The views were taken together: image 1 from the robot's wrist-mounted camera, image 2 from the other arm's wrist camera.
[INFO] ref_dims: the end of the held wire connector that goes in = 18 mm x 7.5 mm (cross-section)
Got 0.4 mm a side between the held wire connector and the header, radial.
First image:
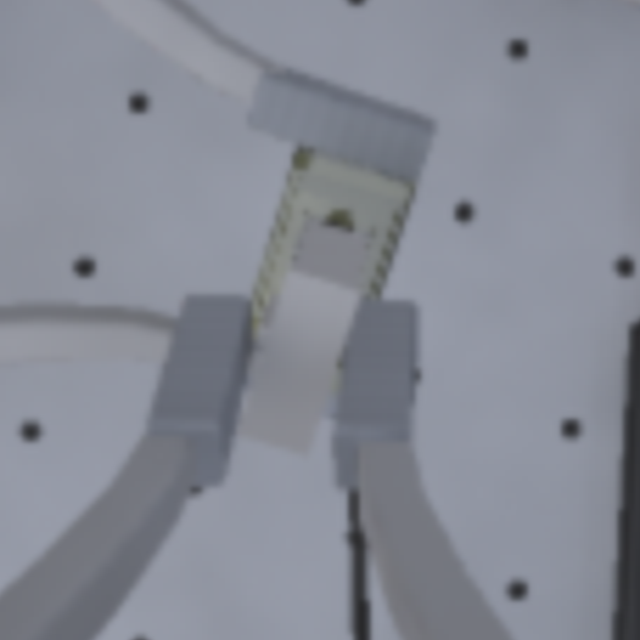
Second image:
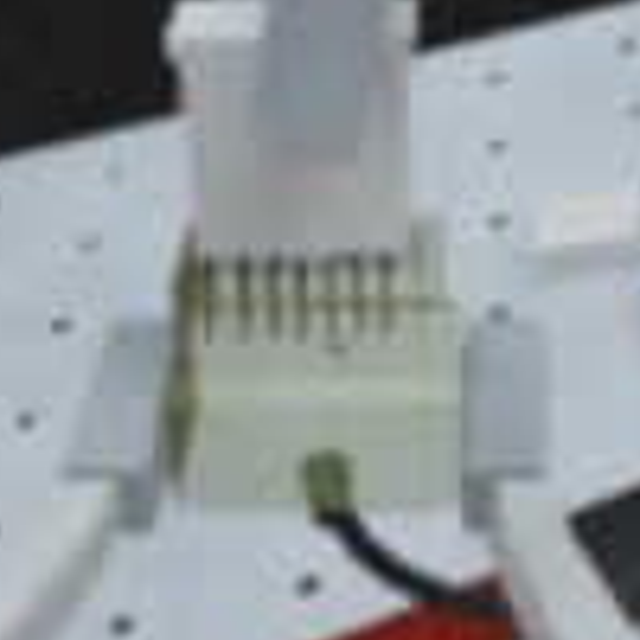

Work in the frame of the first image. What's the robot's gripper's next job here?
It's lined up and straight, so slide it straight in.
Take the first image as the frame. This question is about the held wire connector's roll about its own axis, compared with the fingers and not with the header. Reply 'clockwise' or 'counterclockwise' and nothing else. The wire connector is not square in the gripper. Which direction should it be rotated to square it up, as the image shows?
counterclockwise
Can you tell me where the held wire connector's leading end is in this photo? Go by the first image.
(317, 297)
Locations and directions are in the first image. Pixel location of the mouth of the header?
(317, 295)
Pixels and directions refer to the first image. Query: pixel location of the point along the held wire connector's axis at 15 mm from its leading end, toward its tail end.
(303, 344)
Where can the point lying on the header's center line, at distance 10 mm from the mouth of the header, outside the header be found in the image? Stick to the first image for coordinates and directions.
(308, 325)
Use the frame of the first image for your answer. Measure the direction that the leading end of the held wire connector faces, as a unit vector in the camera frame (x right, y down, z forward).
[0.01, -0.28, 0.96]
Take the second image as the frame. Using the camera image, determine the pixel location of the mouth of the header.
(312, 249)
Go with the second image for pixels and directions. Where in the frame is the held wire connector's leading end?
(307, 235)
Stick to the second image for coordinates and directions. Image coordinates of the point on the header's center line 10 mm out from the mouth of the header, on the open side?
(306, 148)
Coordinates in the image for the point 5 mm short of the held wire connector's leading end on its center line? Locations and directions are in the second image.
(304, 184)
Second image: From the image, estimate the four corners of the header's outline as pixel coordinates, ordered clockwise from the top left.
(211, 226), (421, 224), (418, 273), (199, 275)
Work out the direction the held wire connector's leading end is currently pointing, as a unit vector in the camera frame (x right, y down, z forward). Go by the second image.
[0.00, 0.88, 0.48]
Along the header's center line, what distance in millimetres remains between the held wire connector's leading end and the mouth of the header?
1.4 mm
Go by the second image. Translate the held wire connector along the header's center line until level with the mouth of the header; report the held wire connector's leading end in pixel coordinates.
(308, 249)
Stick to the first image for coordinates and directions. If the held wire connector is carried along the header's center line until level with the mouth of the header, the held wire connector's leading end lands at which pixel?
(318, 292)
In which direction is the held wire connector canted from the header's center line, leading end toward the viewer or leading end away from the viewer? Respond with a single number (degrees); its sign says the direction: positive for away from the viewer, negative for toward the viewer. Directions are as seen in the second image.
0
